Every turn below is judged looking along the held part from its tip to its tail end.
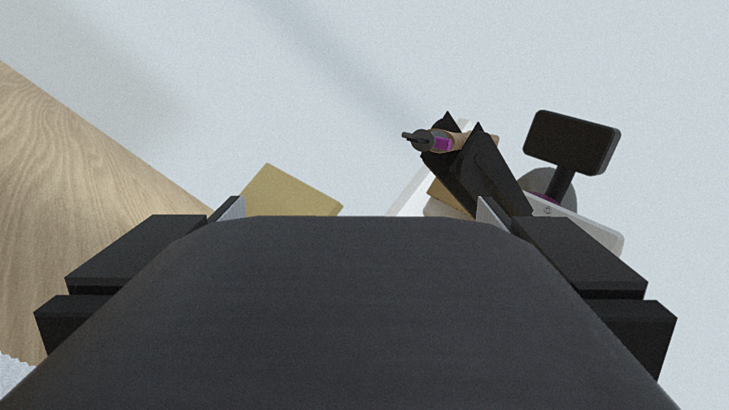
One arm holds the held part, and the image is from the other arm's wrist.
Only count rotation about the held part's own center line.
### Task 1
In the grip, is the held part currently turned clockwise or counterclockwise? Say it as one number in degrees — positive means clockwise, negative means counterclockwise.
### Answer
-9
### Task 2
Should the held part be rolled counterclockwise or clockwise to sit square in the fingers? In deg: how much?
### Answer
clockwise, 9°
